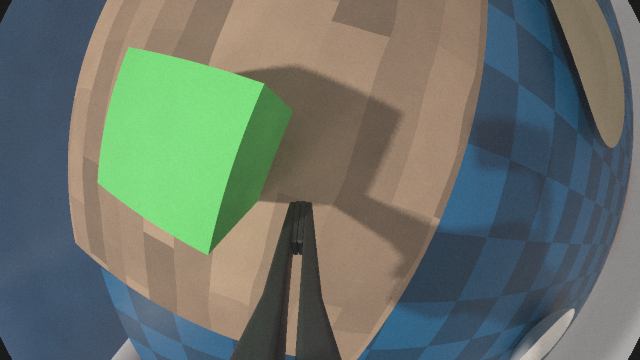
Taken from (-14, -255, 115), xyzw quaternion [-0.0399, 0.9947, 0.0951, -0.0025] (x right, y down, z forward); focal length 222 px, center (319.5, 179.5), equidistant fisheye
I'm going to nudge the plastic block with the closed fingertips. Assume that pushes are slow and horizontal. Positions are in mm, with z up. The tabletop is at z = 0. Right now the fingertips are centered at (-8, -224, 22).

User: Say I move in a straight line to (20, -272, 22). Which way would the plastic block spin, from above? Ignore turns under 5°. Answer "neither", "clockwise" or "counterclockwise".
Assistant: counterclockwise

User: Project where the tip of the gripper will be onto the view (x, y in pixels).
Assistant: (245, 93)

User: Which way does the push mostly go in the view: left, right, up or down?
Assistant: up

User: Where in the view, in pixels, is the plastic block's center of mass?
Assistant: (199, 139)

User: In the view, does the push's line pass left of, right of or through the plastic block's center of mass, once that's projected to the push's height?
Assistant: Right of it

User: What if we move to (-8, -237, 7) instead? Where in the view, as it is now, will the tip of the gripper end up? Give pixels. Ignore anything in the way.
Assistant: (305, 171)
